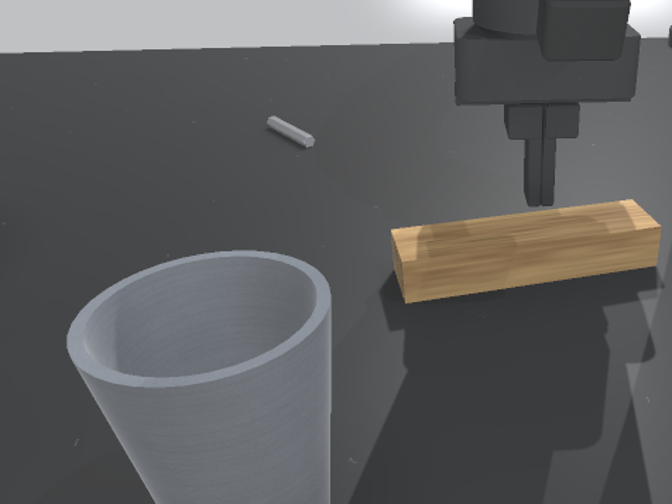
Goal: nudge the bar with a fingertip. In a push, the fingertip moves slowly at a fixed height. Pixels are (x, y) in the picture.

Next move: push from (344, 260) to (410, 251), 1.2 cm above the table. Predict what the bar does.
It slides along with almost no turn.
